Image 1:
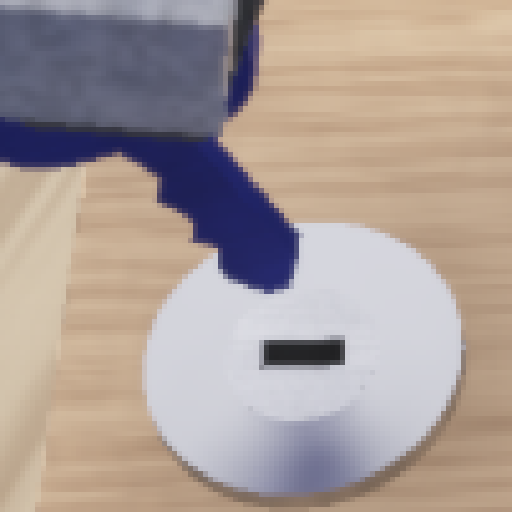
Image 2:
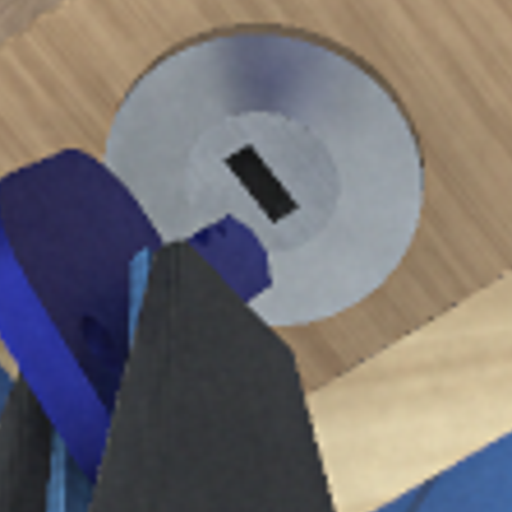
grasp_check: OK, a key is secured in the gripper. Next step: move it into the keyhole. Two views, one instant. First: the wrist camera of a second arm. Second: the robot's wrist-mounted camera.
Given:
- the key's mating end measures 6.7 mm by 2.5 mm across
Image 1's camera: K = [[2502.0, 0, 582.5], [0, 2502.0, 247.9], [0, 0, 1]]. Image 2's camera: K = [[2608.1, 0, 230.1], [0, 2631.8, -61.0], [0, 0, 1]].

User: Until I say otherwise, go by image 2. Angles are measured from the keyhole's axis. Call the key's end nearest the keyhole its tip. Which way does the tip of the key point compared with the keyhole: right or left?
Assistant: Right
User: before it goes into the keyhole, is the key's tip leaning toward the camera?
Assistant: no
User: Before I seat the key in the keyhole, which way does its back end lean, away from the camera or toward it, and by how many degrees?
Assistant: Toward the camera, by 14.9 degrees.
